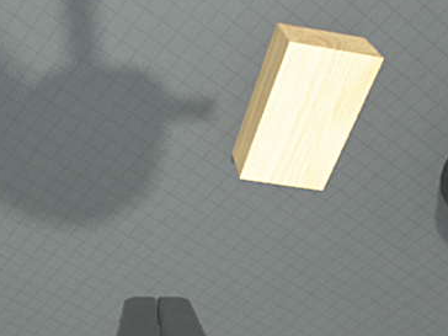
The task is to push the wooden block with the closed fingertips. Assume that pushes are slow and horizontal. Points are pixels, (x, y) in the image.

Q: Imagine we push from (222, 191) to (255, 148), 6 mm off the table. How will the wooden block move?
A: It slides along with almost no turn.
